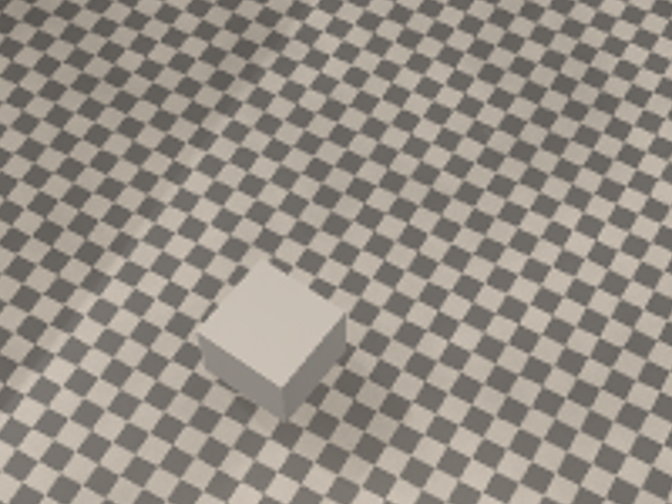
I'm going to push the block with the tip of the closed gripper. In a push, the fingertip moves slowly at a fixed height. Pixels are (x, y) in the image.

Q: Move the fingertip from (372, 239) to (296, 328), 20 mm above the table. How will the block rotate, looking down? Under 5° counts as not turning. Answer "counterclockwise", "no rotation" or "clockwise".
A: clockwise
